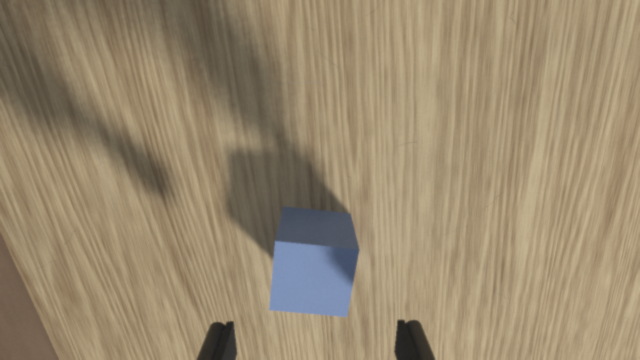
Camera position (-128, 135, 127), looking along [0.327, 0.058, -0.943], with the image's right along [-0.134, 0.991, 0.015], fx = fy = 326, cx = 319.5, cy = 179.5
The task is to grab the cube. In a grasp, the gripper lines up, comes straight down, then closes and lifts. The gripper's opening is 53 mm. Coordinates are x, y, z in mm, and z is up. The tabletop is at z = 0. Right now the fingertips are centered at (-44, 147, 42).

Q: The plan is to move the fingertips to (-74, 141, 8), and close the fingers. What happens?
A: It's held firmly, and lifts cleanly.

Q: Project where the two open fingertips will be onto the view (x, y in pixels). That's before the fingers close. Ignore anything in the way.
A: (245, 210) and (377, 209)
